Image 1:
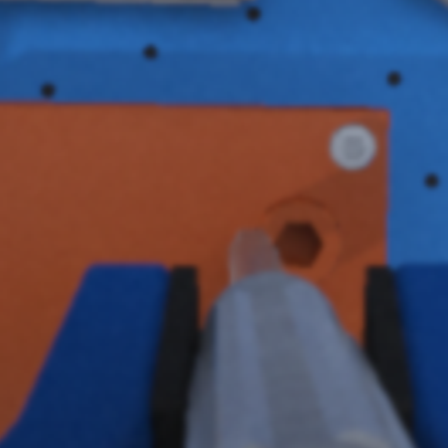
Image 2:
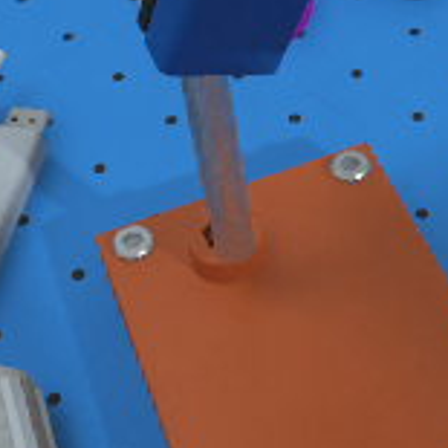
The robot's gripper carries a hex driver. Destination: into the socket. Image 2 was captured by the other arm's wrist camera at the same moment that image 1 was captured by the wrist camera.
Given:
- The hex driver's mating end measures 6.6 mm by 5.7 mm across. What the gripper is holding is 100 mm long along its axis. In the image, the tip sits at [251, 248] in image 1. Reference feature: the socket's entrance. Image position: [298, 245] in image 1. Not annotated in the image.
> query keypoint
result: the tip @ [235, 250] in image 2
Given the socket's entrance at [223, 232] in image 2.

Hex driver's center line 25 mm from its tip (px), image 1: [259, 286]
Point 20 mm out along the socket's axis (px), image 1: [301, 272]
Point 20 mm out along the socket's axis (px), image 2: [210, 153]
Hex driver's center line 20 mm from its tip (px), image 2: [220, 163]
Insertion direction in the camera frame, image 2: [-0.01, 0.70, 0.71]
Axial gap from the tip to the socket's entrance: 3.2 mm
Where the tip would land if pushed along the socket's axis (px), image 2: [237, 262]
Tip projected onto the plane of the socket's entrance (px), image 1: [252, 244]

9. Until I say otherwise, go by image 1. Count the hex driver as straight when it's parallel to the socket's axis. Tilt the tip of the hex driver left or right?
Right

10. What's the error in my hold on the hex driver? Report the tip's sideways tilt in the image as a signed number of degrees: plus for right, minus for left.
-4°
